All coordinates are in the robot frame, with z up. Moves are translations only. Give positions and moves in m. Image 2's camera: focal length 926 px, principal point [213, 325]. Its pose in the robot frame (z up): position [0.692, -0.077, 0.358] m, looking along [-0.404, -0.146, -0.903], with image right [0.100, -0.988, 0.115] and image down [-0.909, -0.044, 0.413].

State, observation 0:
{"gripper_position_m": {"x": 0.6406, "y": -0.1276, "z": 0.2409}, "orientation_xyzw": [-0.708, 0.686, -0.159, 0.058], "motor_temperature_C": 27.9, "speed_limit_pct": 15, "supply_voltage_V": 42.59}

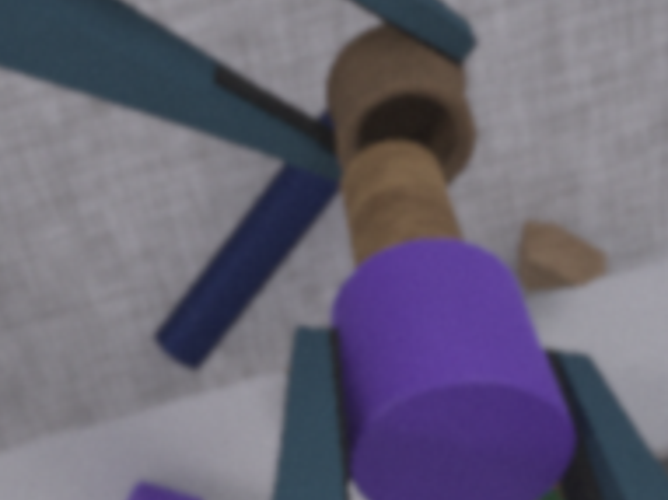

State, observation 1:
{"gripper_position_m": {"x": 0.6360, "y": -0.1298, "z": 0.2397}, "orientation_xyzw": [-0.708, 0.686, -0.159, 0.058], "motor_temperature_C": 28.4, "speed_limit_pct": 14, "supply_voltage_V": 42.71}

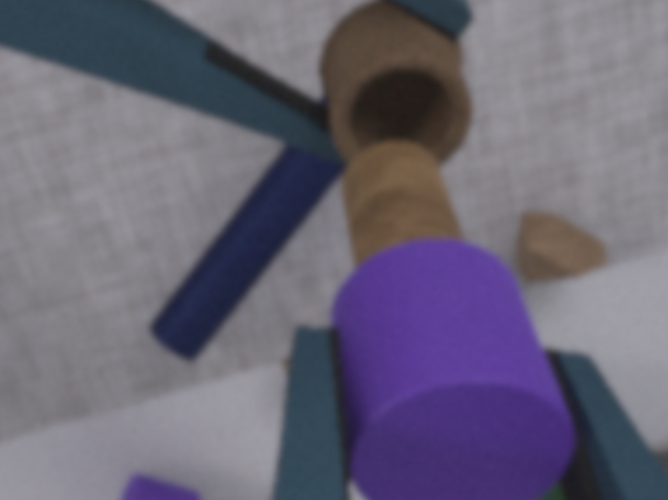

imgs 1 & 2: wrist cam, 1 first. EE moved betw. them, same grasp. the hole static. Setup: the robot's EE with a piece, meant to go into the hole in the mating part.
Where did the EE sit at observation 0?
{"x": 0.6406, "y": -0.1276, "z": 0.2409}
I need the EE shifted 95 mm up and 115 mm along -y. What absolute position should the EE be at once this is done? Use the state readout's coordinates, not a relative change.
{"x": 0.6360, "y": -0.2448, "z": 0.3347}
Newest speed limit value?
14%
